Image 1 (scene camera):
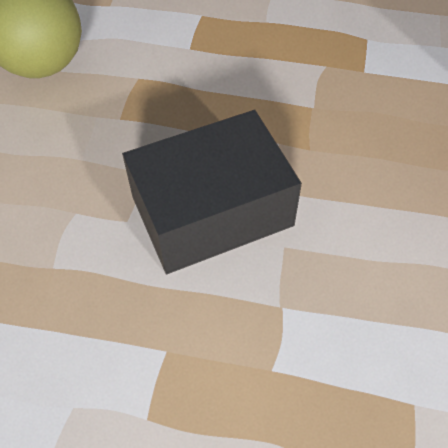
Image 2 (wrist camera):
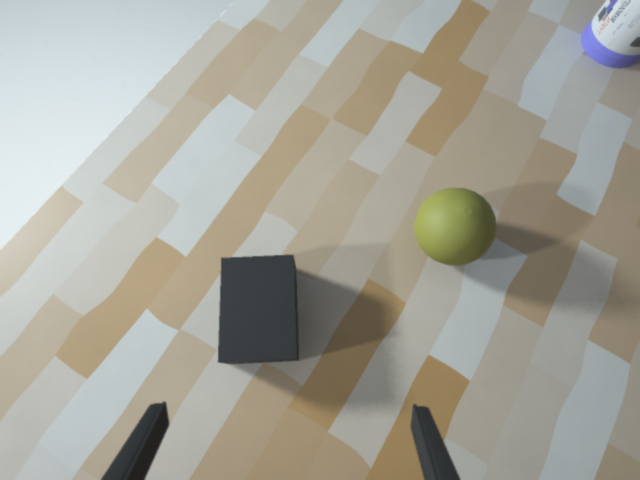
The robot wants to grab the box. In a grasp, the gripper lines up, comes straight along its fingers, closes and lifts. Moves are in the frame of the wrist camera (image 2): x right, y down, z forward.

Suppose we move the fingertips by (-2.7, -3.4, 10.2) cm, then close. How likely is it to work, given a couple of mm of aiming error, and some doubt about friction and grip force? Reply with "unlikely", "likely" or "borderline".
borderline

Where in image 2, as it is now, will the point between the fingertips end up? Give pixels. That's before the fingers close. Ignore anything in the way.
(259, 287)

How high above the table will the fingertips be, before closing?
3.4 cm

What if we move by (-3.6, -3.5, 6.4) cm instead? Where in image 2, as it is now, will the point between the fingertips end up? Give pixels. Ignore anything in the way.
(230, 294)

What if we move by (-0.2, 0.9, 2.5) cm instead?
(289, 410)

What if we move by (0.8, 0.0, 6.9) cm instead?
(313, 357)

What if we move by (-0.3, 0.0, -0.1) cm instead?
(281, 414)

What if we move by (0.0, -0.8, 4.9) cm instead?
(297, 353)

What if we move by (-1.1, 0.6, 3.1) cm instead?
(270, 395)

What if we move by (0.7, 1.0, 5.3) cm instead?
(312, 387)

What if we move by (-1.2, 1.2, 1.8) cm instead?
(262, 423)
